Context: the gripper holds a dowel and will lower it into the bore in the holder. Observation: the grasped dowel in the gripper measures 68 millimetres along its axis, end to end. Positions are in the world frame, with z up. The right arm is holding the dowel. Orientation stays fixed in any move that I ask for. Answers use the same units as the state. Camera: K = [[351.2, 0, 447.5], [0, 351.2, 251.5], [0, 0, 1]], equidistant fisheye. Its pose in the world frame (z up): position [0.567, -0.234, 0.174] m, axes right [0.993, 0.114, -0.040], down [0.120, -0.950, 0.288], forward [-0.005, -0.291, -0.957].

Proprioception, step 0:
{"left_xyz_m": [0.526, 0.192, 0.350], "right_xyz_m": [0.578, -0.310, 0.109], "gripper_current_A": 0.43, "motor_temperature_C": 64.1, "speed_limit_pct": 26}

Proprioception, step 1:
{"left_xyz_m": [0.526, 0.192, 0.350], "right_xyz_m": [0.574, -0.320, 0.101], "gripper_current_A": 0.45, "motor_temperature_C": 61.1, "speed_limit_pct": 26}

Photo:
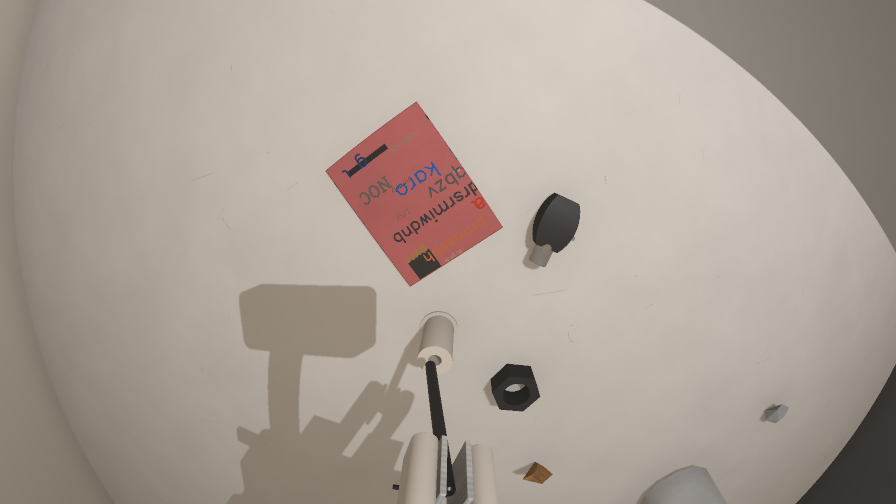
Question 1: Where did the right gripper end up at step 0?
[0.578, -0.310, 0.109]
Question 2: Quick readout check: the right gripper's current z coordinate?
0.101 m
